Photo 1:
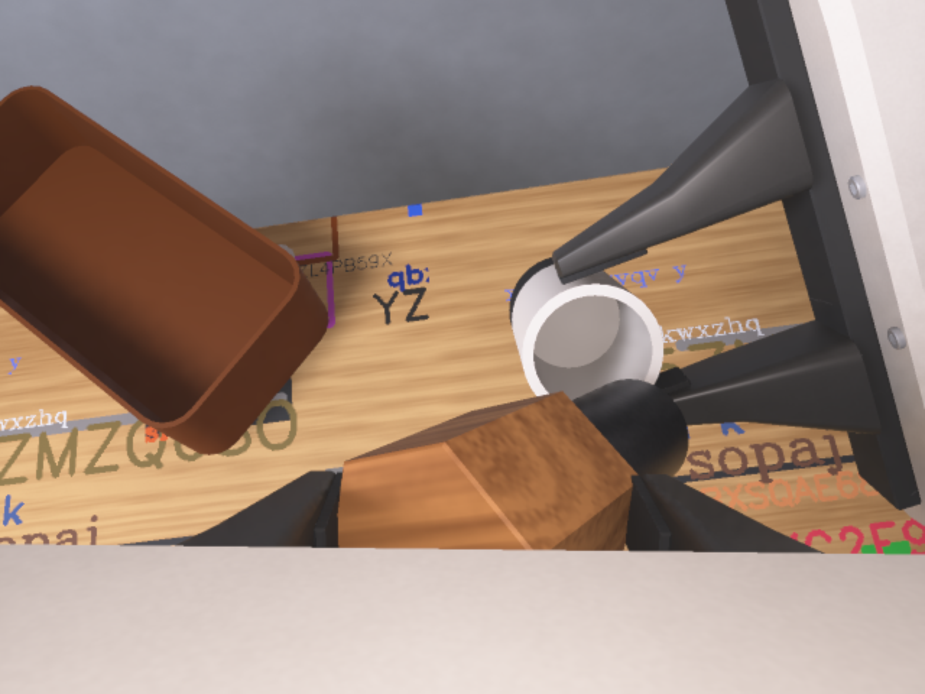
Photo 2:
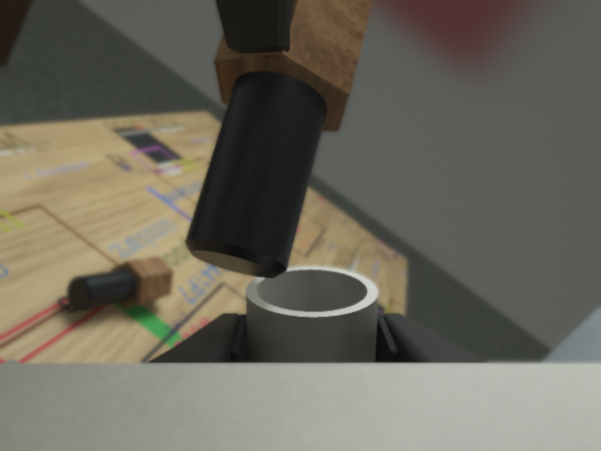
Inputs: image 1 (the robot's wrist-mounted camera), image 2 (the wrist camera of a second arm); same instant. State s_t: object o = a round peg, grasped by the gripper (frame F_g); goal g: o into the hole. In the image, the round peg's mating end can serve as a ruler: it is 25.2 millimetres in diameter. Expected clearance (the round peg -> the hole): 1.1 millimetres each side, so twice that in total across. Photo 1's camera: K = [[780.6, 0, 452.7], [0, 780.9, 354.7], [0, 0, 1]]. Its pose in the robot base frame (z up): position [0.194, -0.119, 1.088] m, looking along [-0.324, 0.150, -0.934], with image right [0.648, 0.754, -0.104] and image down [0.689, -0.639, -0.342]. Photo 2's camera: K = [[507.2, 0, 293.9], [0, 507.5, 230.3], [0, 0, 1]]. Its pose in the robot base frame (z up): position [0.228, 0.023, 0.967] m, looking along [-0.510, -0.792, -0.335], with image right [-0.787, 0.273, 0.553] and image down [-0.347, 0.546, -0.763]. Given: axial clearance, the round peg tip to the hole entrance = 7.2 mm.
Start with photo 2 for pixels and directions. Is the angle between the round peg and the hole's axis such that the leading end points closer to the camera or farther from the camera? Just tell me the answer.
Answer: Closer

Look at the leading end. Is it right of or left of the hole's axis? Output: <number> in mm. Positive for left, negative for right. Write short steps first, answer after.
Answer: Leading end at [233, 265], hole at [311, 288]
Gap along the axis ≈ 7.2 mm
Pushed straight in, it lands at [234, 293]
Its miss has a component of 76.9 px left
Scale that way ≈ 4.09 px/mm
Offset = 76.9 / 4.09 = 18.8 mm
So: 18.8

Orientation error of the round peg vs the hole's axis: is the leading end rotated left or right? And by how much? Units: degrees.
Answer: Left, 15°

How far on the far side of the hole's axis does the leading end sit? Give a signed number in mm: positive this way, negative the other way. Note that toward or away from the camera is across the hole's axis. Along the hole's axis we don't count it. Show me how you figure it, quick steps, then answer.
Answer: Photo 2: leading end at [233, 265], hole at [311, 288]
Photo 1: leading end at [636, 431], hole at [592, 354]
Let g be the gap along the axis, d the offset away from photo 2's camera, and s the offset to the right in photo 2
s ≈ -18.8 mm
In photo 2 it looks 5.3 mm out along the axis: 0.93 g + 0.38 d + 0.03 s = 5.3
In photo 1 it looks -1.4 mm across the axis (right is positive): -0.98 d + 0.18 s = -1.4
Solving: g = 7.1 mm, d = -2.0 mm
So: -2.0
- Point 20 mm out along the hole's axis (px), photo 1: [608, 377]
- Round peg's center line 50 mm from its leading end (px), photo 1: [529, 500]
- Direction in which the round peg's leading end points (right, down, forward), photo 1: [0.57, -0.16, 0.81]
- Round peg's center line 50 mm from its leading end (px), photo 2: [284, 83]
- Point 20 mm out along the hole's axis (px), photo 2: [312, 209]
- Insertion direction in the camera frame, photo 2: [0.00, 0.96, 0.27]
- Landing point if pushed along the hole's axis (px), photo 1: [630, 421]

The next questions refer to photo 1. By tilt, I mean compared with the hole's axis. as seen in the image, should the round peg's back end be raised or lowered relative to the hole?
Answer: it should be lowered.

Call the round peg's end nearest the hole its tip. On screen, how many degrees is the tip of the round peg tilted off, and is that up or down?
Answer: 2°, down
